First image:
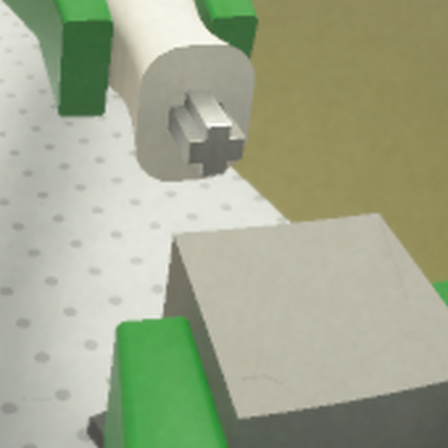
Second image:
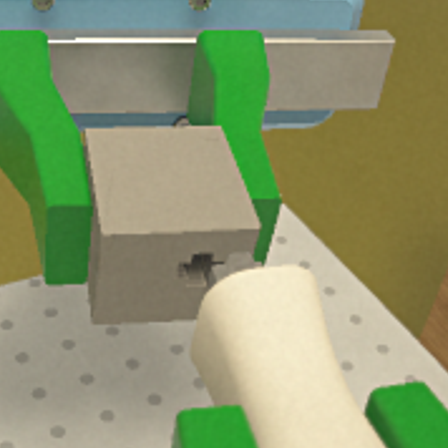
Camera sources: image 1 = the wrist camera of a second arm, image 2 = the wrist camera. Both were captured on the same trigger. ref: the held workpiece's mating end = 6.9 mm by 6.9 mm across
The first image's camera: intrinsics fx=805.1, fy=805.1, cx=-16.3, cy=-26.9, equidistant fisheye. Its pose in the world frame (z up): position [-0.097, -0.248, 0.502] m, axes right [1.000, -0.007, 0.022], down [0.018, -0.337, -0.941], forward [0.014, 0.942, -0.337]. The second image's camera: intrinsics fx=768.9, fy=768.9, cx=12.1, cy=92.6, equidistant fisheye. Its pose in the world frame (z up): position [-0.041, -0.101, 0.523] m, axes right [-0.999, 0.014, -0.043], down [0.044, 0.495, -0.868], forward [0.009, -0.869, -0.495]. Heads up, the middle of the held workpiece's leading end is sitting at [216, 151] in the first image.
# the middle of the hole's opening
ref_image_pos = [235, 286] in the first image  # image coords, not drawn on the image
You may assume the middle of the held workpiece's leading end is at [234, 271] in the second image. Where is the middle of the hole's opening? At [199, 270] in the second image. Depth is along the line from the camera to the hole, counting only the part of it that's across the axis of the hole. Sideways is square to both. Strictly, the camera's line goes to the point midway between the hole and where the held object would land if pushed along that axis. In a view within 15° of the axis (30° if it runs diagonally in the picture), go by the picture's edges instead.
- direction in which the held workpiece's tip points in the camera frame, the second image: [-0.05, -0.53, 0.85]
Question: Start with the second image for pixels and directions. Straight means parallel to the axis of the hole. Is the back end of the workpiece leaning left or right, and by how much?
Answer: Right, 2°
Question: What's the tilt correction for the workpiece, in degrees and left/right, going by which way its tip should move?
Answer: 2° right
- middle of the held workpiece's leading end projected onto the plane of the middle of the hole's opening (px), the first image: [244, 204]
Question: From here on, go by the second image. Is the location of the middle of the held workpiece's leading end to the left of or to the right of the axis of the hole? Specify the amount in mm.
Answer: right, 4.6 mm
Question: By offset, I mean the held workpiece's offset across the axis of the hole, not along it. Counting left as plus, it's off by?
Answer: -4.6 mm
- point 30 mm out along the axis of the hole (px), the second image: [243, 436]
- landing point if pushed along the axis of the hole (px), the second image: [215, 214]
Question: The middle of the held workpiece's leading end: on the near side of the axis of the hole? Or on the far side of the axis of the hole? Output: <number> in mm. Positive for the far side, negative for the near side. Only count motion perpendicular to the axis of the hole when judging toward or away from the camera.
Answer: -10.2
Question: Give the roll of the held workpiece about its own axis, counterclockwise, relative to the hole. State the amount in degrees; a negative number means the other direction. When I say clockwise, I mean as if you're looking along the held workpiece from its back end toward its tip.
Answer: 0
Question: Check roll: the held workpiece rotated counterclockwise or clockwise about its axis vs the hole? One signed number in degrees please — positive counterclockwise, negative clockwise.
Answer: 0
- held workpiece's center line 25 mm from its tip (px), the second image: [289, 427]
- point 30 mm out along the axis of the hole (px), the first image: [178, 154]
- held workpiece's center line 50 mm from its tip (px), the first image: [127, 6]
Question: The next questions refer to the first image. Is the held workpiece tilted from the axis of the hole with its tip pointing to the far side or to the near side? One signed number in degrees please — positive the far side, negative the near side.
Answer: 1
